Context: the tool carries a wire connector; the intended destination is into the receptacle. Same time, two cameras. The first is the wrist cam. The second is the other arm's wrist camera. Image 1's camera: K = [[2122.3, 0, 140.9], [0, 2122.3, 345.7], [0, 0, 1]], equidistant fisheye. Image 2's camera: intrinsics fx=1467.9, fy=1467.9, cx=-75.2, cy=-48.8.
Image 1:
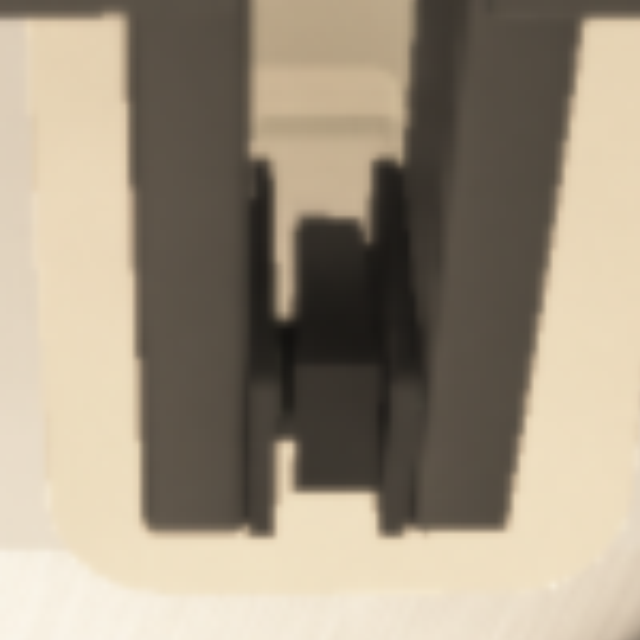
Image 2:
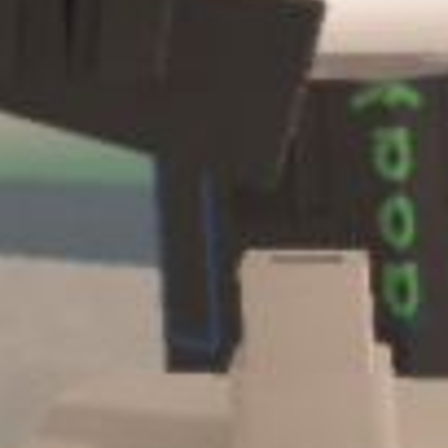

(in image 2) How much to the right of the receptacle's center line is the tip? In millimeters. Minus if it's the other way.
-3.7
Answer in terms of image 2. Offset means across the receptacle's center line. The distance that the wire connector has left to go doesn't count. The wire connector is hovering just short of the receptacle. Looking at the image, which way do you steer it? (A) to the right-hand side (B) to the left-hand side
A
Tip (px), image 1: (328, 262)
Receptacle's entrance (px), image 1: (326, 278)
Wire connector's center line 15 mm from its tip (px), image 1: (332, 347)
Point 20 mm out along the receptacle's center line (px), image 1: (340, 402)
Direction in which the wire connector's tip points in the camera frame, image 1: [0.06, -0.43, 0.90]
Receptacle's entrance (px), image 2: (304, 259)
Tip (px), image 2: (269, 219)
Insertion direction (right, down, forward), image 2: [0.06, 1.00, -0.01]
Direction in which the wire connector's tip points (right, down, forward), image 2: [0.11, 0.99, 0.00]
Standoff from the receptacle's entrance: 4.8 mm
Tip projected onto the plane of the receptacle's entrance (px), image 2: (272, 259)
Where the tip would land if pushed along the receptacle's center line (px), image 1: (324, 236)
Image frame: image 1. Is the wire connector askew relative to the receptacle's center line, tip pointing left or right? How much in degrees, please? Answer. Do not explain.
2° right
